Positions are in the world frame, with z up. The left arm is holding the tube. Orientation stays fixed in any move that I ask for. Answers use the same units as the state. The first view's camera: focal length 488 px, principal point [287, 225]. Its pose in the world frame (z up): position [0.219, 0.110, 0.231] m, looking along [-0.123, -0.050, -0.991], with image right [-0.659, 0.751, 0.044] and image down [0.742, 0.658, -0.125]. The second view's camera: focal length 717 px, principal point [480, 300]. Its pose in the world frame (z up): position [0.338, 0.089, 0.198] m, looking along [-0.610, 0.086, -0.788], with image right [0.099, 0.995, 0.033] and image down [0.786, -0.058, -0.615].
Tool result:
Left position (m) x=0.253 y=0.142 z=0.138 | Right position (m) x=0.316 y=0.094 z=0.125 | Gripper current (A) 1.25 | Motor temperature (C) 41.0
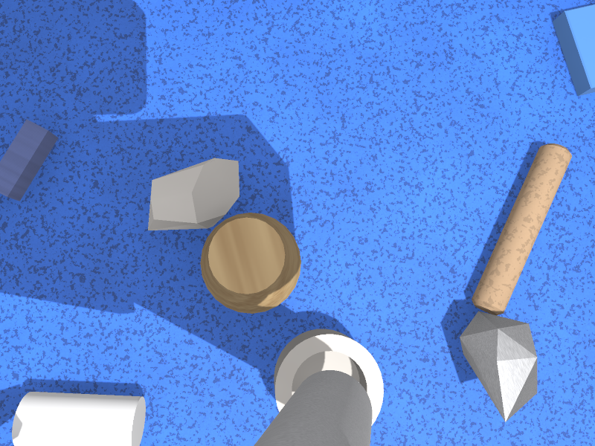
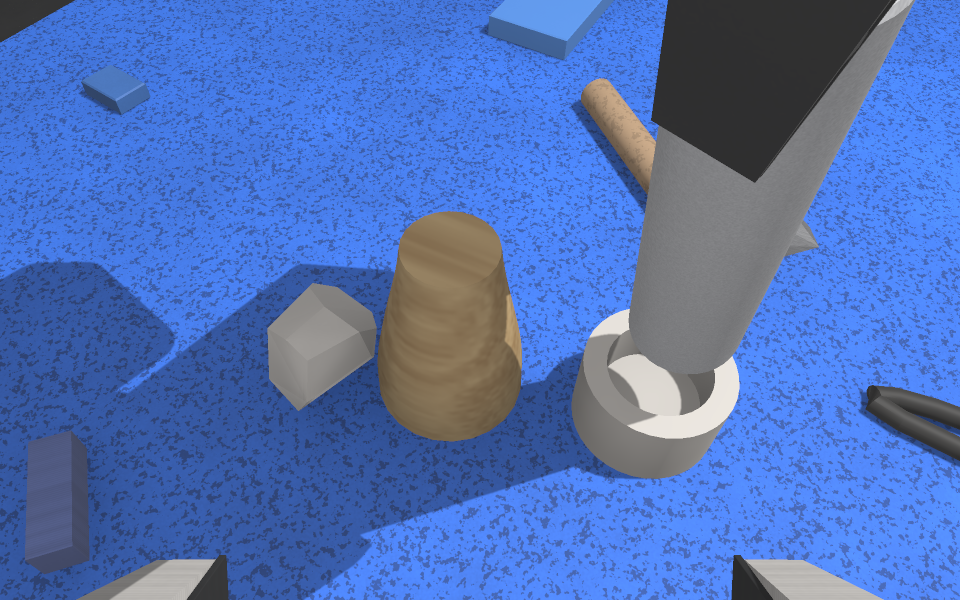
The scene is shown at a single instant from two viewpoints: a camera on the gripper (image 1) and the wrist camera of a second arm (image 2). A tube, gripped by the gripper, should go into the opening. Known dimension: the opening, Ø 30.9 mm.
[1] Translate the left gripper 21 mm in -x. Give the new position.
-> x=0.232 y=0.142 z=0.138
